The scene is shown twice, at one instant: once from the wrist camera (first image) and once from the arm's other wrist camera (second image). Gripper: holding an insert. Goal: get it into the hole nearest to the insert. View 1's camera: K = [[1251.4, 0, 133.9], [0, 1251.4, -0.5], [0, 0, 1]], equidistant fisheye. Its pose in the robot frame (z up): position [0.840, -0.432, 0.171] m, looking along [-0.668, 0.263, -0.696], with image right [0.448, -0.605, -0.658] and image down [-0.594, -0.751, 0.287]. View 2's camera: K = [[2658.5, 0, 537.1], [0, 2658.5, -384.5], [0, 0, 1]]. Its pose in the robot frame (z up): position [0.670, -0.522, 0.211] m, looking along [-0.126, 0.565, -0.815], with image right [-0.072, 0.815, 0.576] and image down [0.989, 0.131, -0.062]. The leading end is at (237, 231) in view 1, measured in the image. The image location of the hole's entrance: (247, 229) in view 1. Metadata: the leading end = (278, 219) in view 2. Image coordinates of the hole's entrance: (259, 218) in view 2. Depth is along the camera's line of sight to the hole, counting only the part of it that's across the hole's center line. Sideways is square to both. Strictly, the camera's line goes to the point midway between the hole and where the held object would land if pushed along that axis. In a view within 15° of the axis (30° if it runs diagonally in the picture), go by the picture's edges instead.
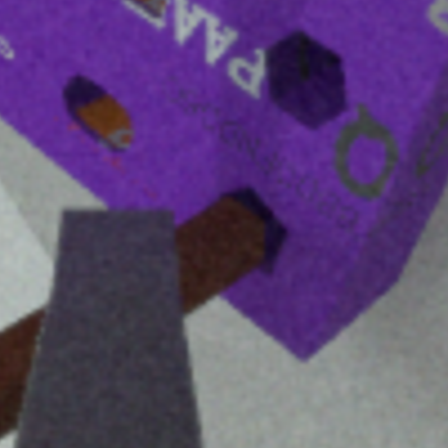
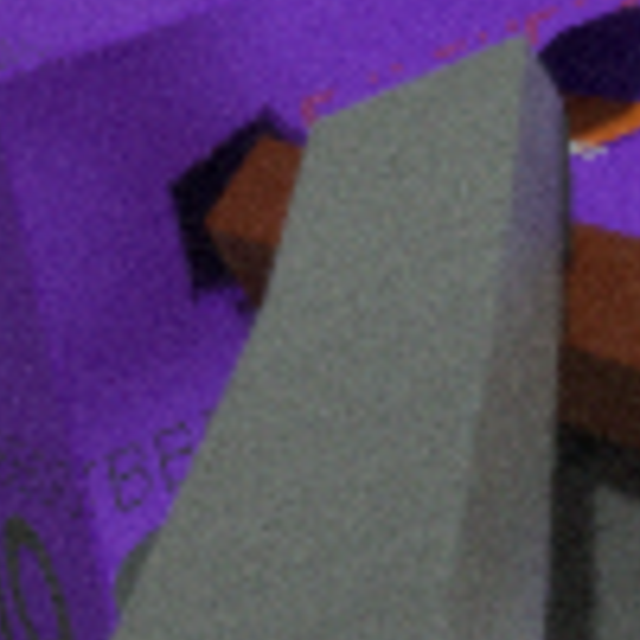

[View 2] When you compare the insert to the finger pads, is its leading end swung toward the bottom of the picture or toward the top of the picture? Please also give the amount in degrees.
1 degree down
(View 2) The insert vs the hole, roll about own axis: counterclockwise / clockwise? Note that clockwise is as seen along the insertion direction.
counterclockwise
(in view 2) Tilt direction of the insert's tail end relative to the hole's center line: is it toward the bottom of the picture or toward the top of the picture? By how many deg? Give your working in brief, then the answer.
Leading end at (278, 219)
30 mm back along its center line: (505, 289)
If it were straight, that would be at (501, 274)
The difference has a component of 14.3 px toward the bottom of the picture
At about 15.4 px/mm, that's 14.3 / 15.4 = 0.9 mm
Its tail end leans asin(0.9 / 30) = 2° that way, so its leading end points toward the top of the picture
So: 2 degrees down
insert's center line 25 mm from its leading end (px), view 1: (137, 296)
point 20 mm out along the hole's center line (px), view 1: (168, 283)
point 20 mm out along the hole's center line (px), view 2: (399, 253)
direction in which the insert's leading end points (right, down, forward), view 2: [-0.58, 0.03, 0.81]
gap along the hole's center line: 1.8 mm
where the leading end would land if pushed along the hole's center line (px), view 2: (266, 216)
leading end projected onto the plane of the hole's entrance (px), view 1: (244, 227)
